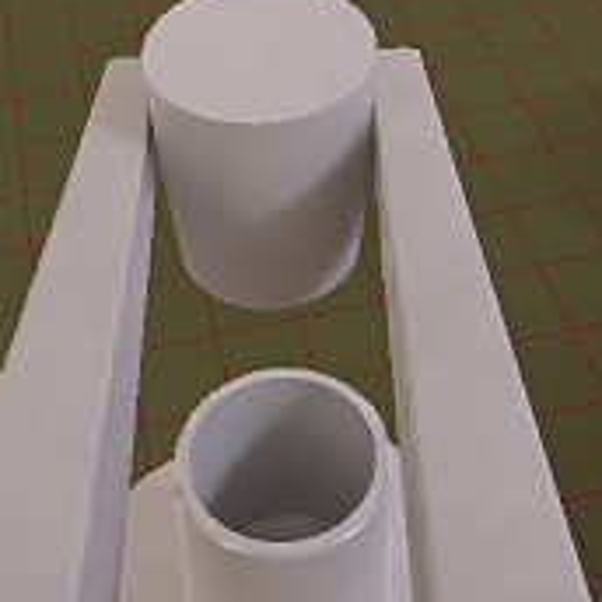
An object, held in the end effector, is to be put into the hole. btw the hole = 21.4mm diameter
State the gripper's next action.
It's lined up and straight, so push it straight in.

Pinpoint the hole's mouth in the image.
(282,454)

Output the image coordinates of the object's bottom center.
(270,240)

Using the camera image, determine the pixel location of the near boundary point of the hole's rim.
(287,542)

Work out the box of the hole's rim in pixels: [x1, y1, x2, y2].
[188, 377, 376, 542]

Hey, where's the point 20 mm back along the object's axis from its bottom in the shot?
(261,83)

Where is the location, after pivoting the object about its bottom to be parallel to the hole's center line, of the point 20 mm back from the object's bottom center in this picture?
(261,83)

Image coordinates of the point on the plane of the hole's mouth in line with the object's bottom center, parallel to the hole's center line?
(282,454)
